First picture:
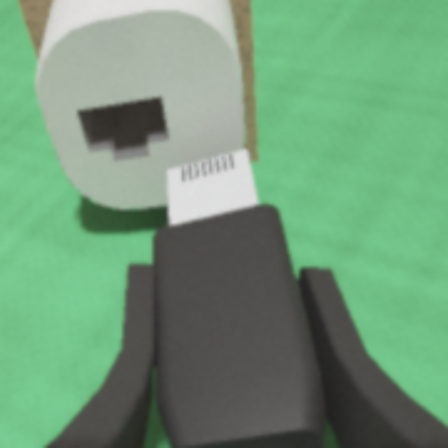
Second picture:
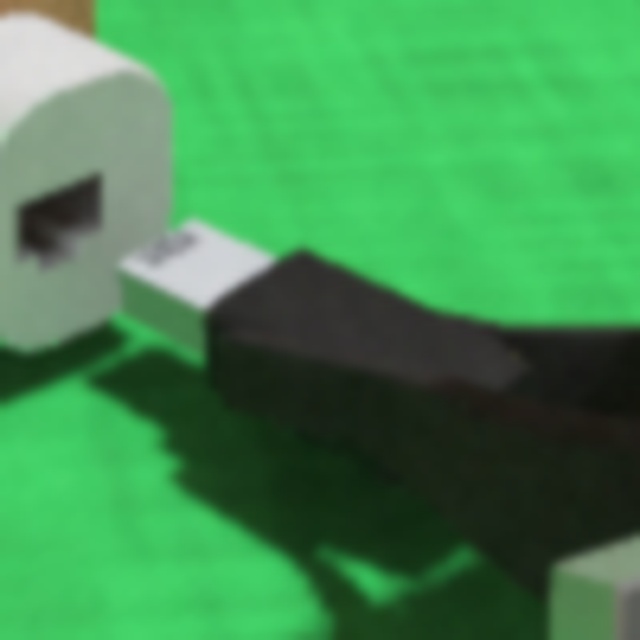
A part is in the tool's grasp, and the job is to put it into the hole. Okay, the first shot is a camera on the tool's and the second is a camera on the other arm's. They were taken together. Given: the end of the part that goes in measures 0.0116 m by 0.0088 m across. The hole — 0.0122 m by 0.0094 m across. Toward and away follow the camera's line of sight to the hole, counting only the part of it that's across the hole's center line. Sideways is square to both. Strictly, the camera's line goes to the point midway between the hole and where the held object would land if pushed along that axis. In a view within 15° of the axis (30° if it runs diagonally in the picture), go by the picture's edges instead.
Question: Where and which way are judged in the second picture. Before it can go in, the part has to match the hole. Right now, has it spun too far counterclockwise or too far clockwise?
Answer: counterclockwise
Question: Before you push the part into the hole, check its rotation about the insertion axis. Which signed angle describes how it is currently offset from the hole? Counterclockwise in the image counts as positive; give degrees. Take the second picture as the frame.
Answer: +7°
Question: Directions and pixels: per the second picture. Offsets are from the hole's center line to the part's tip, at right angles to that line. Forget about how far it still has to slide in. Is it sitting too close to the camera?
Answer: No
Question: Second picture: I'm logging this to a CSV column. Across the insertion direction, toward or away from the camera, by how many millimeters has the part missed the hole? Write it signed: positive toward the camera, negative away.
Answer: -14.4
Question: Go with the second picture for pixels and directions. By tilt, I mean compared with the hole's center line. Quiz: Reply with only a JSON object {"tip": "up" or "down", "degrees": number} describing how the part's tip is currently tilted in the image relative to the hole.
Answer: {"tip": "down", "degrees": 2}
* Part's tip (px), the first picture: (210, 177)
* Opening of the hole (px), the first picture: (123, 125)
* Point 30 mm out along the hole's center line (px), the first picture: (114, 278)
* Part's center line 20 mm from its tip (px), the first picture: (223, 272)
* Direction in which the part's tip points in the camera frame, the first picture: [0.01, -0.76, 0.65]
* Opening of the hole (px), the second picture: (59, 217)
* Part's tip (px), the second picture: (156, 266)
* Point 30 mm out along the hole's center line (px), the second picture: (257, 331)
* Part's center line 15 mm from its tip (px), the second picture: (255, 316)
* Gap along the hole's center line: 3.2 mm
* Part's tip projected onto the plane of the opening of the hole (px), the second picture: (137, 255)
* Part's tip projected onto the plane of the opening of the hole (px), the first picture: (209, 163)
